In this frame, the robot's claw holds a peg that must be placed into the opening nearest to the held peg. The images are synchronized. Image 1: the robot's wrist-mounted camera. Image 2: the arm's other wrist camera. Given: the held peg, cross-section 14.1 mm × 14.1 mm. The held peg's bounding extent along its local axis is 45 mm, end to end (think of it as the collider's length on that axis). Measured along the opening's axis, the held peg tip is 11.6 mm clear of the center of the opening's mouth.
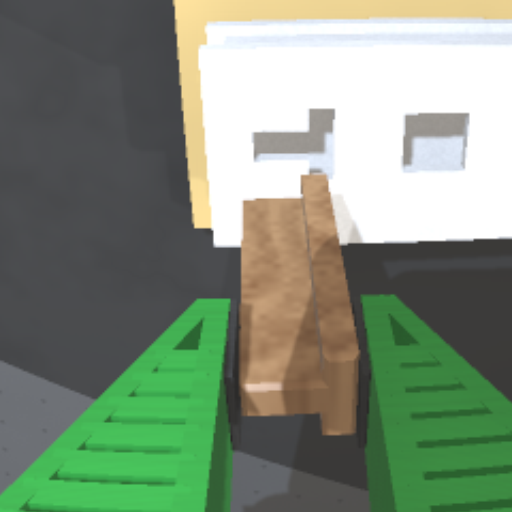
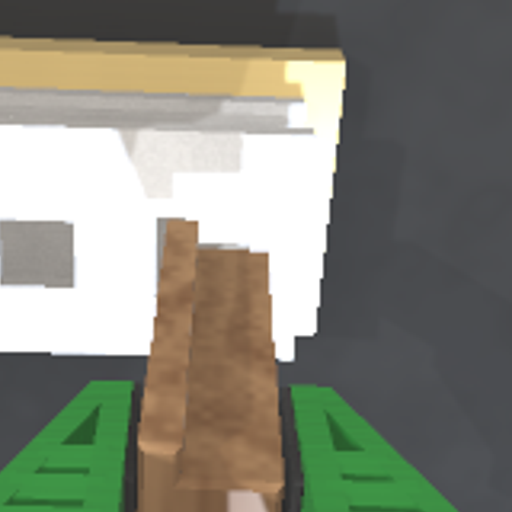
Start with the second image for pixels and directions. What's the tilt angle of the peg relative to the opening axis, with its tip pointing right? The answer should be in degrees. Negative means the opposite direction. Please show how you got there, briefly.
Tip at x=216, y=263
30 mm back along its center line: x=212, y=403
If it were straight, that would be at x=222, y=401
The difference has a component of 10.4 px left
At about 9.0 px/mm, that's 10.4 / 9.0 = 1.2 mm
Its rear end leans asin(1.2 / 30) = 2° that way, so its tip points right
Answer: 2

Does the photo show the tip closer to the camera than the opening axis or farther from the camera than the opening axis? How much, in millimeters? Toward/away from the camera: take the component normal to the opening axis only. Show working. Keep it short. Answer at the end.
The second image: tip at x=216, y=263, opening at x=201, y=259
The first image: tip at x=284, y=210, opening at x=293, y=146
Let g be the gap along the axis, d the offset away from the second image's camera, and s the offset to the right in the second image
s ≈ 2.2 mm
In the second image it looks 0.6 mm out along the axis: 0.51 g + 0.86 d - 0.01 s = 0.6
In the first image it looks 10.8 mm out along the axis: 0.45 g - 0.89 d + 0.06 s = 10.8
Solving: g = 11.6 mm, d = -6.1 mm
Answer: Closer, 6.1 mm

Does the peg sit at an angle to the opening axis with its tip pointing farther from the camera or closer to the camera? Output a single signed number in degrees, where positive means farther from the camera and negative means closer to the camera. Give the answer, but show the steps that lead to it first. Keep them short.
Tip at x=216, y=263
30 mm back along its center line: x=212, y=403
If it were straight, that would be at x=222, y=401
The difference has a component of 1.6 px farther from the camera
At about 7.12 px/mm, that's 1.6 / 7.12 = 0.2 mm
Its rear end leans asin(0.2 / 30) = 0° that way
Answer: 0

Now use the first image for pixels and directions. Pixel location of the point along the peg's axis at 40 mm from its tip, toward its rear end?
x=297, y=373

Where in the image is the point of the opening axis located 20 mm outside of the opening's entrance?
x=295, y=203

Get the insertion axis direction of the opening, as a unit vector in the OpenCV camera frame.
[-0.01, -0.46, 0.89]

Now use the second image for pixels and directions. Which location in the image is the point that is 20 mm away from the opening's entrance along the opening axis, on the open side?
x=202, y=334

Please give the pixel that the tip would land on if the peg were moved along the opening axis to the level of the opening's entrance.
x=214, y=224

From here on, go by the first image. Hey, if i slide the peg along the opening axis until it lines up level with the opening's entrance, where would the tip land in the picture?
x=284, y=176
